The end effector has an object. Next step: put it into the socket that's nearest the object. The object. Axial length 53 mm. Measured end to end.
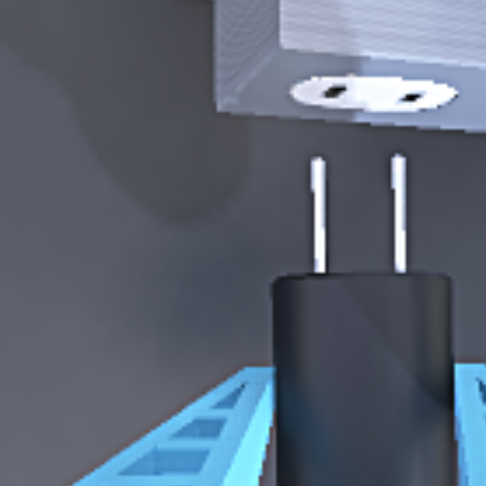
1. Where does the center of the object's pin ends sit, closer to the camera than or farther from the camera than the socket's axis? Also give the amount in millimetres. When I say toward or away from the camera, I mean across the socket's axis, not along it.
Can't tell exactly from this view: somewhere between 1.0 mm closer and 9.0 mm farther. I'd look again from closer, or from another side.
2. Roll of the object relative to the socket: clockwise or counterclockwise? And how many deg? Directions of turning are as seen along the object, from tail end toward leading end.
21.3 degrees counterclockwise
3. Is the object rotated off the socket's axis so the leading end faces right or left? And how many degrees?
1.0 degrees left
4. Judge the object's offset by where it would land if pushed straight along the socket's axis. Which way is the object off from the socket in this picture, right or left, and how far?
Left, 2.3 mm
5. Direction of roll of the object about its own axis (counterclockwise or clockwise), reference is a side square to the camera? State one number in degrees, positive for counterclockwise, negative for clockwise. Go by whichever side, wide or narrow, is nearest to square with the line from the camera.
+2.7
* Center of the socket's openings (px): [372, 95]
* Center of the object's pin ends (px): [358, 160]
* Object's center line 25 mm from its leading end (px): [362, 316]
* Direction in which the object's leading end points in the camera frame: [-0.02, -1.00, -0.03]
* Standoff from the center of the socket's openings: 9.8 mm
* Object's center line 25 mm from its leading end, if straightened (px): [360, 316]
